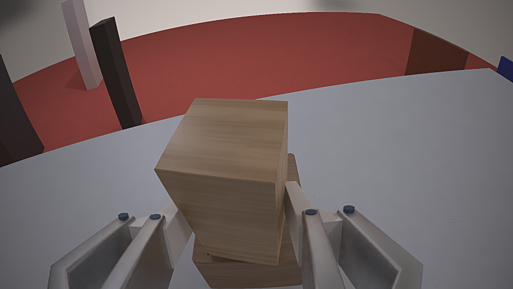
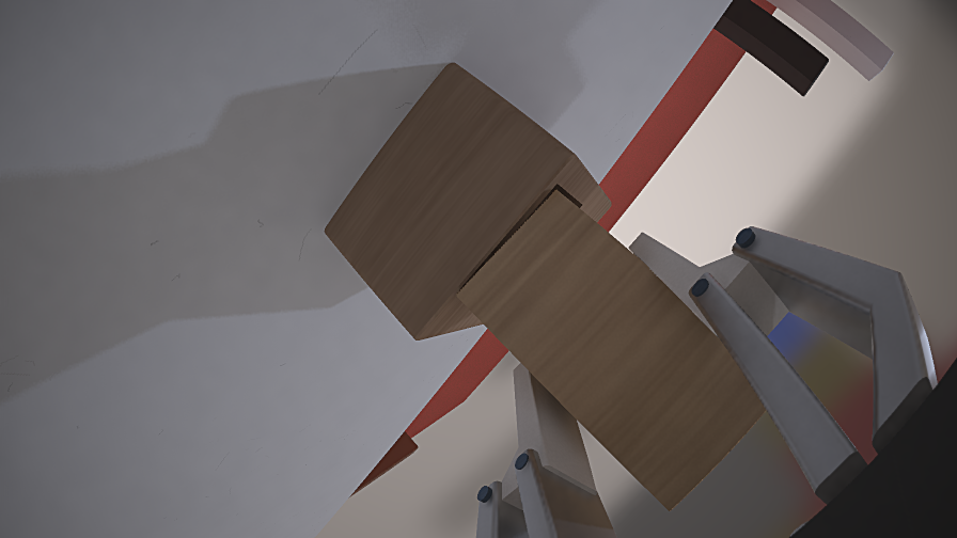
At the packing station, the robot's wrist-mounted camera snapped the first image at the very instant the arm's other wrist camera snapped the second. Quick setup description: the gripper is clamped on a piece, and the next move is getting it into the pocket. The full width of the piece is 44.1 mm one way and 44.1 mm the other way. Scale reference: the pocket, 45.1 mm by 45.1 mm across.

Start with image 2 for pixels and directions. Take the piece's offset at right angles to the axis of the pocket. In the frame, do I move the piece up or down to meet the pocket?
up
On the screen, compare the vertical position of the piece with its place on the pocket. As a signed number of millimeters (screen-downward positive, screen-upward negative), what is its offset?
+6.1 mm
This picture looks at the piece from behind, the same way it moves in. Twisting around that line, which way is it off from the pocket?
Clockwise.
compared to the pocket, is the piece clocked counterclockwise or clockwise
clockwise
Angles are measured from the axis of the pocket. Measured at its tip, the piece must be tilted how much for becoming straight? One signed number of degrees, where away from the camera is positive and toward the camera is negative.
-6°
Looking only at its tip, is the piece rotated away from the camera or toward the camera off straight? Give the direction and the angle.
Away from the camera, 6°
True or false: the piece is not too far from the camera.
True
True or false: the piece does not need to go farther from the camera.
False
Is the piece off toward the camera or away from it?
toward
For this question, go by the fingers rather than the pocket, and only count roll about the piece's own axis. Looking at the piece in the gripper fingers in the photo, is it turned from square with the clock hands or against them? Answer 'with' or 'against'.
with
